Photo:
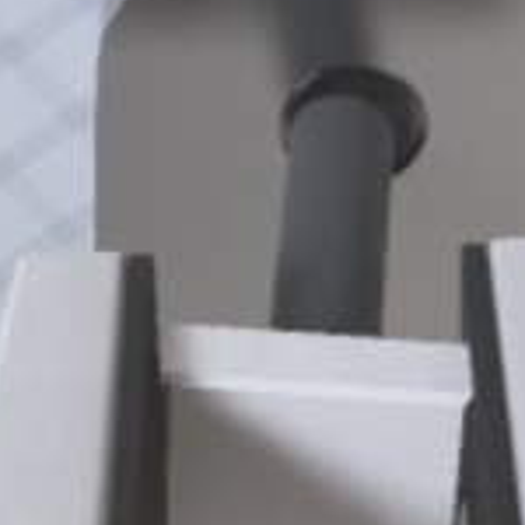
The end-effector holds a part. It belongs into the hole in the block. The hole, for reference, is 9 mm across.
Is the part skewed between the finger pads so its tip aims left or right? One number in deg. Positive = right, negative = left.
5

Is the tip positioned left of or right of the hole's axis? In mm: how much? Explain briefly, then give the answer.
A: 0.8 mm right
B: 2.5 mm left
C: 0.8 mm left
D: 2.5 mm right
Tip at x=342, y=131, hole at x=353, y=126
Gap along the axis ≈ 0.4 mm
Pushed straight in, it lands at x=342, y=127
Its miss has a component of 11.2 px left
Scale that way ≈ 14.92 px/mm
Offset = 11.2 / 14.92 = 0.8 mm
So: C

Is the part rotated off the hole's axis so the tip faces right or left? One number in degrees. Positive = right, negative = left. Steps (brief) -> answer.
Tip at x=342, y=131
30 mm back along its center line: x=315, y=450
If it were straight, that would be at x=357, y=428
The difference has a component of 43.6 px left
At about 17.43 px/mm, that's 43.6 / 17.43 = 2.5 mm
Its back end leans asin(2.5 / 30) = 5° that way, so its tip points right
So: 5

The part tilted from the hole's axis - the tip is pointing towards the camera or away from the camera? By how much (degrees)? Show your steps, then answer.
If it were straight, the part would be seen about 34° from end-on
It's seen about 38° from end-on
Its back end leans 38 - 34 = 4° away from the camera, so its tip points towards the camera
So: towards, 4°
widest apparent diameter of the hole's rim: 133 px
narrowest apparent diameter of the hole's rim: 110 px
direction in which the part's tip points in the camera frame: [0.05, -0.50, 0.86]
